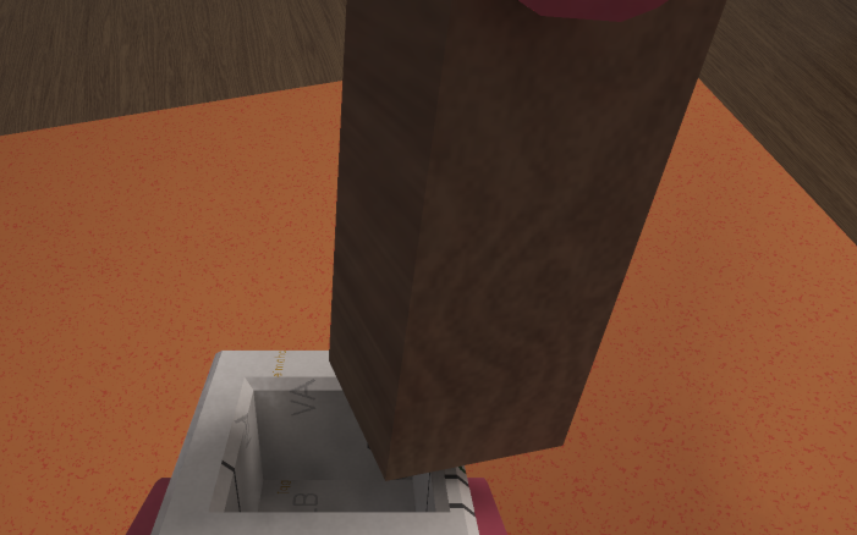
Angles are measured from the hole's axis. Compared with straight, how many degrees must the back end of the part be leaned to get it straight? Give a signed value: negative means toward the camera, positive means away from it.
+4°
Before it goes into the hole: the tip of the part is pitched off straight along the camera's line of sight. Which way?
Away from the lens
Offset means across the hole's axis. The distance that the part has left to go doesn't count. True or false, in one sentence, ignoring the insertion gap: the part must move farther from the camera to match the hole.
False, it must not move farther from the camera.
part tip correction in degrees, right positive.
4
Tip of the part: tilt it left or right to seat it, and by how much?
Right by 4°
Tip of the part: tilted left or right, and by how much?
Left by 4°
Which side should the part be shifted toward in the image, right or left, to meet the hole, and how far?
Left, 17.5 mm
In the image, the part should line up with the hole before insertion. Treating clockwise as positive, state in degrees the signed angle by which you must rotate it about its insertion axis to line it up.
+18°
